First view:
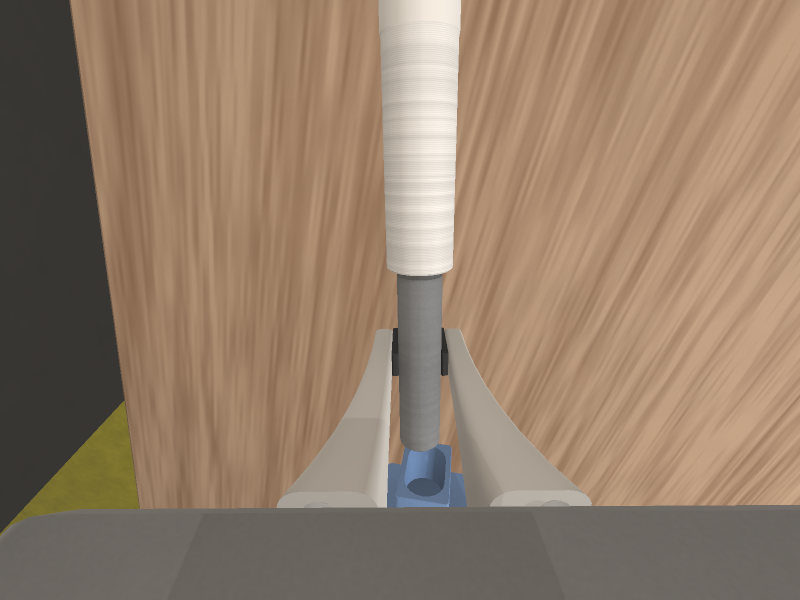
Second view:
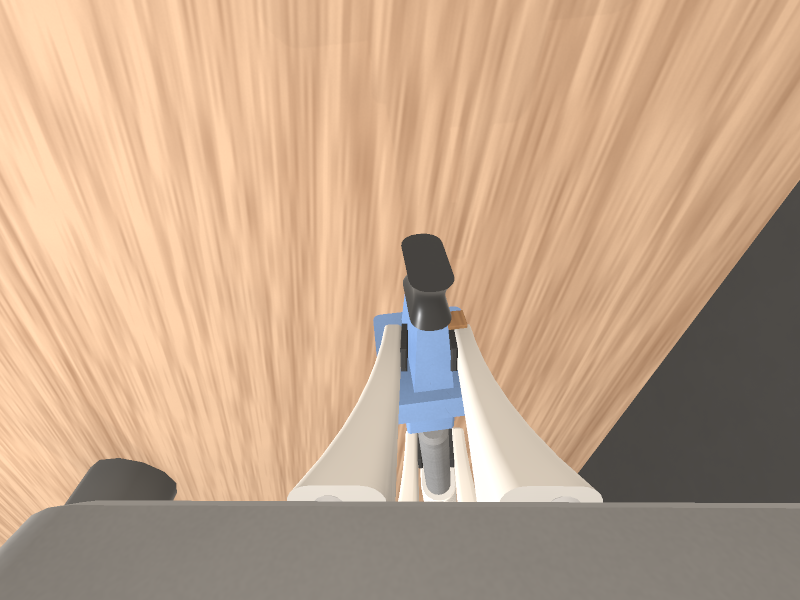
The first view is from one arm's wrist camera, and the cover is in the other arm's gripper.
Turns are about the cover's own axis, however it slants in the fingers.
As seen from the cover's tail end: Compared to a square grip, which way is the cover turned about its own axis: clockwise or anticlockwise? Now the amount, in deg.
anticlockwise, 8°
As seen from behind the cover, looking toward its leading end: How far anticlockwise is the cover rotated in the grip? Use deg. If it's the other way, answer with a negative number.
8
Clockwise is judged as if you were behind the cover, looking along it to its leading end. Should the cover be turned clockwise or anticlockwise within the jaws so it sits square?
clockwise
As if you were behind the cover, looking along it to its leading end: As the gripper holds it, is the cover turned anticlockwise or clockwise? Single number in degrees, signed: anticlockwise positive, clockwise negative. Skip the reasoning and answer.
8
